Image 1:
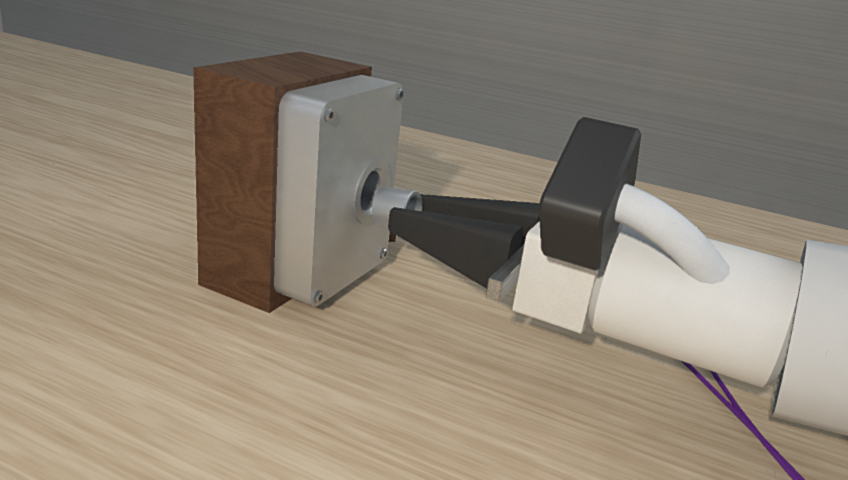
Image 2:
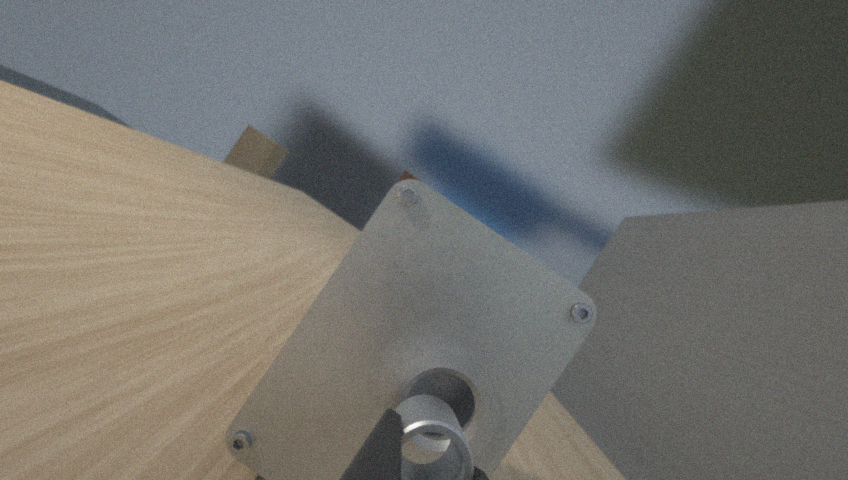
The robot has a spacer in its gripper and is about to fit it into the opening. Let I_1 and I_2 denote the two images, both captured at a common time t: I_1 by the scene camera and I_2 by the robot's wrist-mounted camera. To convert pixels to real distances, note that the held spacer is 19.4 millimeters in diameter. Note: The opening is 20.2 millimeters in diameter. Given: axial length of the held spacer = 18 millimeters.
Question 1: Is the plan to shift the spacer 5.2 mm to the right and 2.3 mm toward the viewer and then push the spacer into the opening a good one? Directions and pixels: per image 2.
No. Tilt the spacer's rear end 5° to the left and 8° away from the viewer, pivoting on its leading end. Then make that move, and guide it straight in.
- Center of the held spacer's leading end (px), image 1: [382, 206]
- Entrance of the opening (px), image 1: [373, 191]
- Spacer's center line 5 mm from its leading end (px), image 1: [391, 207]
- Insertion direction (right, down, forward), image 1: [-0.88, -0.28, 0.38]
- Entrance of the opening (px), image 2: [441, 409]
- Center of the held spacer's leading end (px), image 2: [423, 433]
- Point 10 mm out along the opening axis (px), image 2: [443, 429]
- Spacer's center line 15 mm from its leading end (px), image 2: [428, 463]
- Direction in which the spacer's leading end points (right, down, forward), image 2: [-0.08, 0.14, 0.99]
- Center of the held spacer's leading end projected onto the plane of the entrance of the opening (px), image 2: [423, 418]
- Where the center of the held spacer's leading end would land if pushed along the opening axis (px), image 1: [369, 202]

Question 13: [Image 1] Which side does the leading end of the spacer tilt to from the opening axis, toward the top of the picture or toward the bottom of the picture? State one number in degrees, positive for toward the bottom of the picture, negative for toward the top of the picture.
8

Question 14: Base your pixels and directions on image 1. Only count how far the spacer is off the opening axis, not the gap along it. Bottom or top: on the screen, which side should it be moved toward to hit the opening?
top

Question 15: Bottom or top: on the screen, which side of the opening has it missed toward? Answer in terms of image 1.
bottom

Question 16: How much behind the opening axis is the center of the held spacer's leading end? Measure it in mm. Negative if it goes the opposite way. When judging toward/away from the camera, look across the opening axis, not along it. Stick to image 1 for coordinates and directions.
-0.6
